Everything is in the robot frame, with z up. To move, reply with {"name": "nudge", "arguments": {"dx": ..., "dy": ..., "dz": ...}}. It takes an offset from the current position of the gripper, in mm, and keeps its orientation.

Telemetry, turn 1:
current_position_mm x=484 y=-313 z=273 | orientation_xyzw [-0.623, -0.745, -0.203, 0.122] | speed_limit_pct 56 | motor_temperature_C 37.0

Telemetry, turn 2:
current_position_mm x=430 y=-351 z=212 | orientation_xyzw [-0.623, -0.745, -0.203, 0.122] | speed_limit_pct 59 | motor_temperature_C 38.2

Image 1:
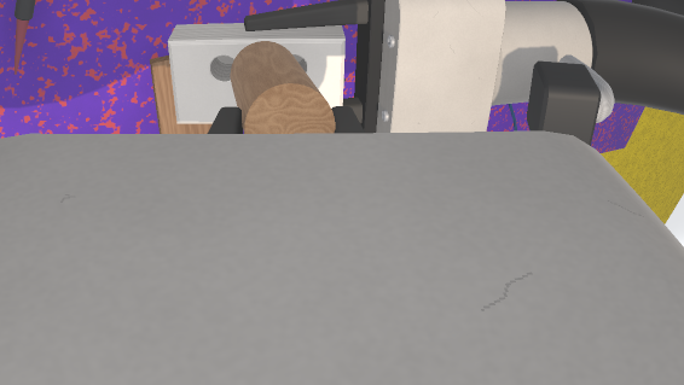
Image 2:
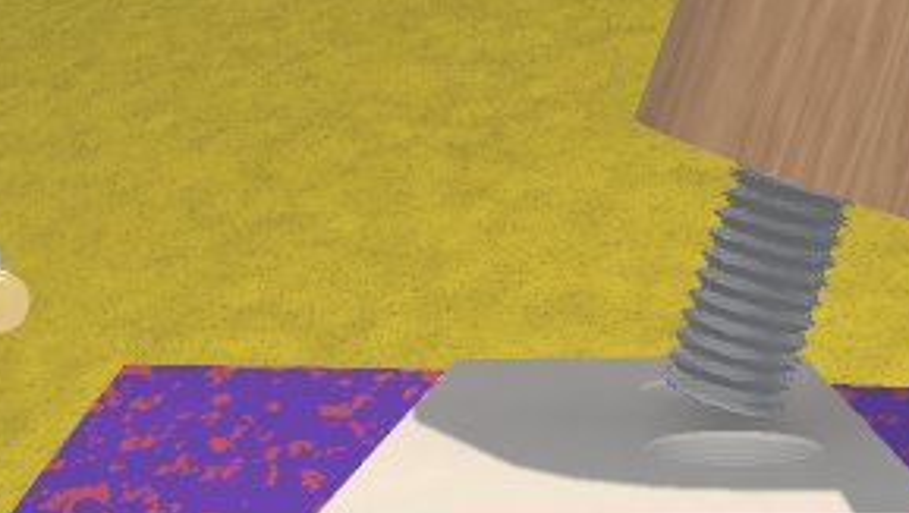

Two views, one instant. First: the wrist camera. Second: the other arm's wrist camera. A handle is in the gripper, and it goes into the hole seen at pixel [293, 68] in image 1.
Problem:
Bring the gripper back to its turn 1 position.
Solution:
{"name": "nudge", "arguments": {"dx": 54, "dy": 38, "dz": 61}}
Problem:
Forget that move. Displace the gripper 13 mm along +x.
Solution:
{"name": "nudge", "arguments": {"dx": 13, "dy": 0, "dz": 0}}
